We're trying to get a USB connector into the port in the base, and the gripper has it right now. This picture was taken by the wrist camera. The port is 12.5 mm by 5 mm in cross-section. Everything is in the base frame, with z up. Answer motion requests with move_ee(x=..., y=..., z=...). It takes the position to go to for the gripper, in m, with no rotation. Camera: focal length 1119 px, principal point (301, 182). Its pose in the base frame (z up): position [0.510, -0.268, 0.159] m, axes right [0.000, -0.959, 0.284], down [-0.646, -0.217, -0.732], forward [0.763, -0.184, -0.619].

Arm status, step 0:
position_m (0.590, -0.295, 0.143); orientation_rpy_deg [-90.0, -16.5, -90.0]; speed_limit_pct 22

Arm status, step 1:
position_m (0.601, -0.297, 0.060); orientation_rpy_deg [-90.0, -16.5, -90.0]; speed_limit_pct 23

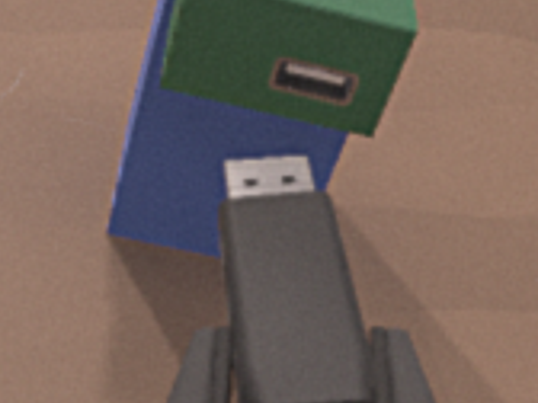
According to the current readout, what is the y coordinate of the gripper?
-0.297 m
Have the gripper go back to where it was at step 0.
move_ee(x=0.590, y=-0.295, z=0.143)
